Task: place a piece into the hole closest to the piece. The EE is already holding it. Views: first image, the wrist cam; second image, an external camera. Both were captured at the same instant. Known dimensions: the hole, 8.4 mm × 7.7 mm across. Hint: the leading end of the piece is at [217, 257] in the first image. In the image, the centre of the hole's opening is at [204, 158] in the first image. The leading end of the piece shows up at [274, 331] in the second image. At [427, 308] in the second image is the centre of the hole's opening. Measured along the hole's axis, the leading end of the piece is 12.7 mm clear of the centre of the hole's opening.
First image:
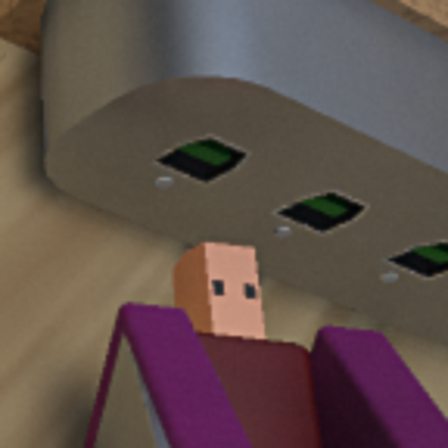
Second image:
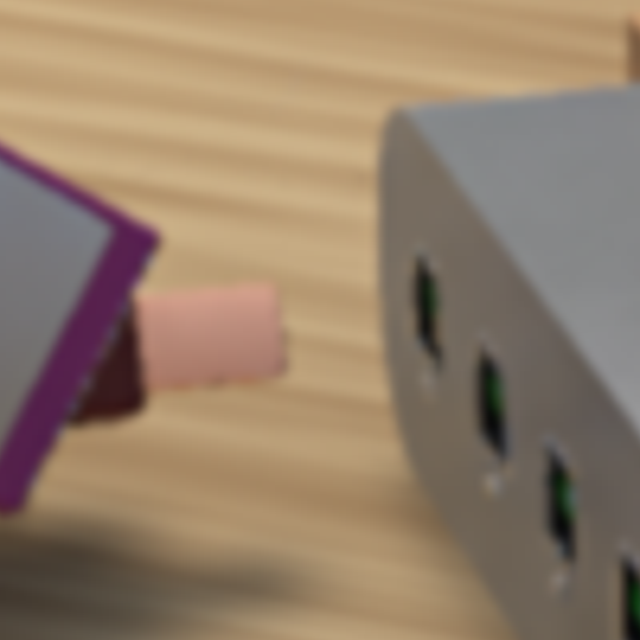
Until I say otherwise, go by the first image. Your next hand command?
Twist the piece 25° clockwise, as seen from its rear end. Move the piece 0.8 mm towards the camera. Then guide it straight in.
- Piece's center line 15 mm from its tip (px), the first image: [230, 382]
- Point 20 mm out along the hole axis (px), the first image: [220, 313]
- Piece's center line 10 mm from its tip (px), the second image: [151, 343]
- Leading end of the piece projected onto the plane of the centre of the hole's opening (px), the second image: [429, 316]
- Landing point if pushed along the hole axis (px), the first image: [207, 162]
